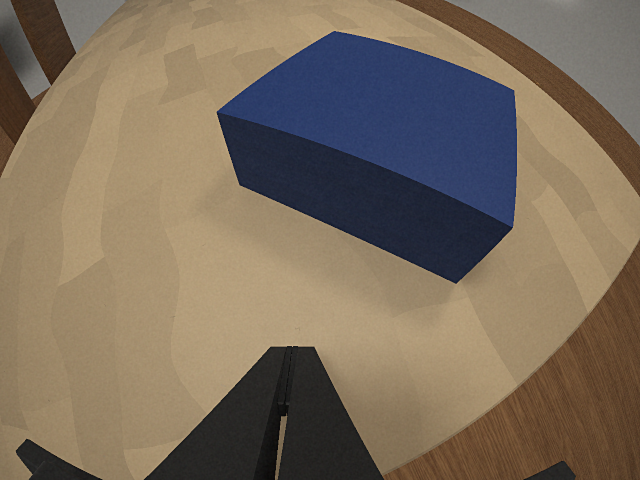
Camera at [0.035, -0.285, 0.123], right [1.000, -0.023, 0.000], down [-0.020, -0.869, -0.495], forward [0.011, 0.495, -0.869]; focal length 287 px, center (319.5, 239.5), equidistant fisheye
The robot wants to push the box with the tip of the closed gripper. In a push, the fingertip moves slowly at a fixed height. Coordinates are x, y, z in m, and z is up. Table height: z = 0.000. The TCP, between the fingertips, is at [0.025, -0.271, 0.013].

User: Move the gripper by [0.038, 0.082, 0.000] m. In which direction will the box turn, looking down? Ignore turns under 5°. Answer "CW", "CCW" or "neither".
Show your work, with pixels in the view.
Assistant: The push goes from [292, 351] to [370, 181].
In the view, it goes mostly up.
The center of mass is at [389, 125]. Projected to the push's height, it's at [385, 143].
The push's line passes through the center of mass.
Pushing up, through the center of mass, slides it with almost no turn.
Answer: neither
